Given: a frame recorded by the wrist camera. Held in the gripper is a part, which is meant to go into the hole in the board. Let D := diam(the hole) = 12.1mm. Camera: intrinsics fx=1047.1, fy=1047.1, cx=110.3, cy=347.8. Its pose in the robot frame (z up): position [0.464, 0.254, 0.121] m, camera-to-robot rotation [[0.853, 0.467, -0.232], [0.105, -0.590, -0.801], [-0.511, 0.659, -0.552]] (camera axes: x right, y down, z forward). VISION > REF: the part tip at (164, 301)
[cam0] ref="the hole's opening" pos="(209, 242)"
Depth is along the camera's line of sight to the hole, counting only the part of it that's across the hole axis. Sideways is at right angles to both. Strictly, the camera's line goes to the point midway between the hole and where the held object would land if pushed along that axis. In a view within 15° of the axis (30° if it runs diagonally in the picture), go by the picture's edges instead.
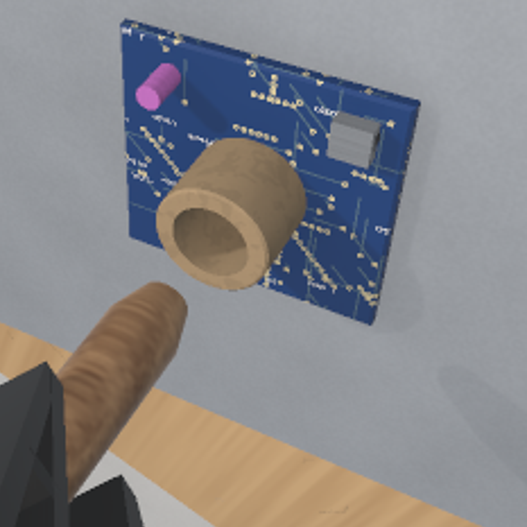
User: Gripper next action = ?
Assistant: It's lined up and straight, so guide it straight in.
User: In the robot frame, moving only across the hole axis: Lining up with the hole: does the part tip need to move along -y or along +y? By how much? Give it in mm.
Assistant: 0 mm
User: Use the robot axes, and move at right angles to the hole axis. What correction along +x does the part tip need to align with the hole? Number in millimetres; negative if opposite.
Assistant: 0
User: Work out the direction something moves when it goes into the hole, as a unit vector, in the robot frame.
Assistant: [0.00, 0.00, -1.00]
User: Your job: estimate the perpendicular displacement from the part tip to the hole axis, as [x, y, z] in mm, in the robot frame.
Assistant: [0.0, 0.0, 0.0]
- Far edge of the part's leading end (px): (155, 314)
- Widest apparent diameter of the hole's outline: 84 px
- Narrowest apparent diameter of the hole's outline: 56 px
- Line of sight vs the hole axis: 49°
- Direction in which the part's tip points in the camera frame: [0.51, -0.66, 0.55]
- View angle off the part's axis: 53°
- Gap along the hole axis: 13 mm
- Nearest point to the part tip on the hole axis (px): (164, 302)
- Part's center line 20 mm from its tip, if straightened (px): (88, 403)
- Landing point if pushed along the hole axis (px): (209, 242)
